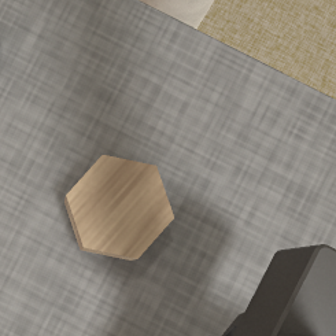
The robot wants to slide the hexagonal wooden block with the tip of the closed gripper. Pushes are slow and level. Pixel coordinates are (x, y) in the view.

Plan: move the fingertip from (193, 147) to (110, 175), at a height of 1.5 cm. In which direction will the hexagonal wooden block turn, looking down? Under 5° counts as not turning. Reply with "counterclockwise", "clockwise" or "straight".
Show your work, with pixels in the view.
In the view, it goes mostly left.
The center of mass is at (117, 209).
The push's line passes above the center of mass.
Pushing left, above the center of mass, turns it counterclockwise.
Answer: counterclockwise
